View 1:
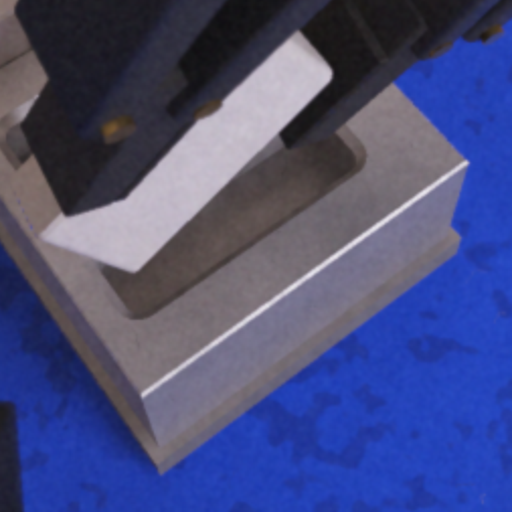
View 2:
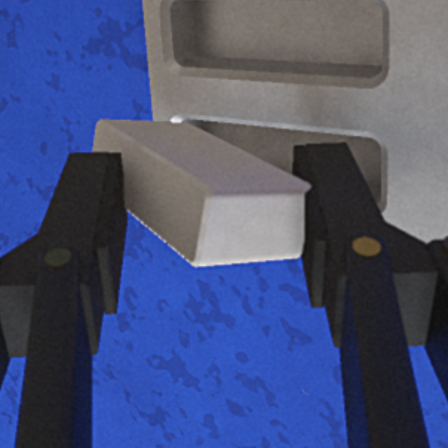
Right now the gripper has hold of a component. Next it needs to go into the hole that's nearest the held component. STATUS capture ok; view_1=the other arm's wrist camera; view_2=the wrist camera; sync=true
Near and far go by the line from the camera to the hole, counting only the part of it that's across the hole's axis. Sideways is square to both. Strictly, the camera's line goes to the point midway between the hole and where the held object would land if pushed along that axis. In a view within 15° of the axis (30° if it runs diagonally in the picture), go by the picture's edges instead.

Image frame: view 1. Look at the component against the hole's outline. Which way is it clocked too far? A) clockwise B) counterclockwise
A
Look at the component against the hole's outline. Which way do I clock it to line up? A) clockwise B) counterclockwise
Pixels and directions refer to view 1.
B
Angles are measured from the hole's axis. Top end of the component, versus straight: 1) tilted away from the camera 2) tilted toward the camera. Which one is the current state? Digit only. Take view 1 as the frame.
2
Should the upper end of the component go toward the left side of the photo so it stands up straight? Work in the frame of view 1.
No
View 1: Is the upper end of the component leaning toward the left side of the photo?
Yes
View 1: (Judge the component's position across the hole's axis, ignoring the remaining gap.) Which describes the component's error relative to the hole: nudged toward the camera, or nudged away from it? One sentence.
It's nudged away from the camera.
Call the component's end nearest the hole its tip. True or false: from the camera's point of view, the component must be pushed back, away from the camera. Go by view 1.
False
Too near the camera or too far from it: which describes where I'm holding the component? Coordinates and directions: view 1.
Too far from it.
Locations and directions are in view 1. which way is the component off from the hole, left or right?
left
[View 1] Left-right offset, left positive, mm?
1.3 mm
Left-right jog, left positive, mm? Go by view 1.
-1.3 mm
